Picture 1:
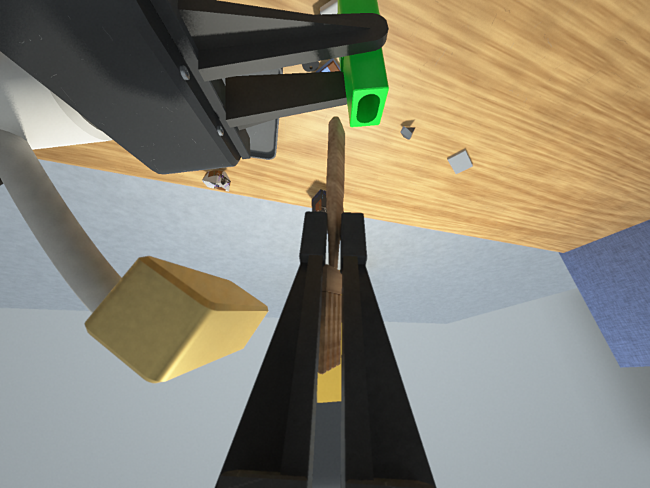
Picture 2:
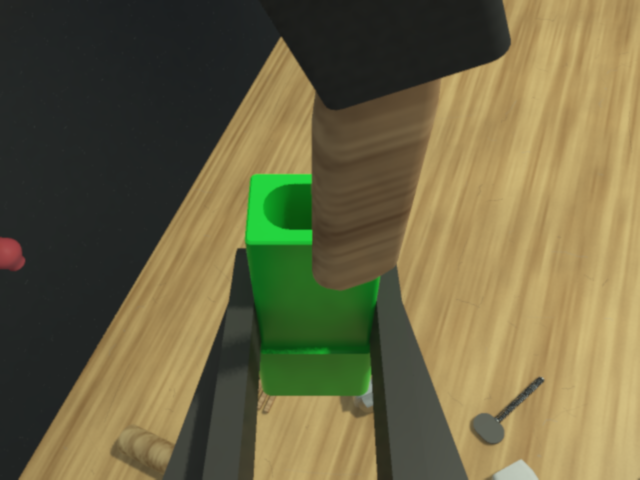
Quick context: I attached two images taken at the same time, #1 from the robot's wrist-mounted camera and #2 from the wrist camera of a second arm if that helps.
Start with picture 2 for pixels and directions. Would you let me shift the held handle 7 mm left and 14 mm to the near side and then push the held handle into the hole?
No. That move goes the wrong way. Swing the held handle's back end 6° to the far side, pivoting on its leading end. Twist it 20° clockwise, as seen from its back end. Shift the held handle 7 mm left and 14 mm to the far side. Then slide it straight in.

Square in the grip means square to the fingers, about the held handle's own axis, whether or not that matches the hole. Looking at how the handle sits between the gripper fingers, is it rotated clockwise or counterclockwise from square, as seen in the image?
Counterclockwise

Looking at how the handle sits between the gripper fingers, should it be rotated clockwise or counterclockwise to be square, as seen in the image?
Clockwise
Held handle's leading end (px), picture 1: (337, 121)
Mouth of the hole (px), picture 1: (367, 109)
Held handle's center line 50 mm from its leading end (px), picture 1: (334, 219)
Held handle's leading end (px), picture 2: (354, 275)
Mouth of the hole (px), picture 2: (315, 206)
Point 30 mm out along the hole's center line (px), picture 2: (315, 51)
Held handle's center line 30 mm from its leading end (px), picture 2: (370, 148)
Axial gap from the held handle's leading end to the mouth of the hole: 0 mm
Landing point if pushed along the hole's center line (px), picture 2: (353, 277)
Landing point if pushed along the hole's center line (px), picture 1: (337, 121)

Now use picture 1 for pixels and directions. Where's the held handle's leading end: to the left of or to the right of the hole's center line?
Left

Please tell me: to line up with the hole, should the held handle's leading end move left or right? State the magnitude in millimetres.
Right, 15 mm
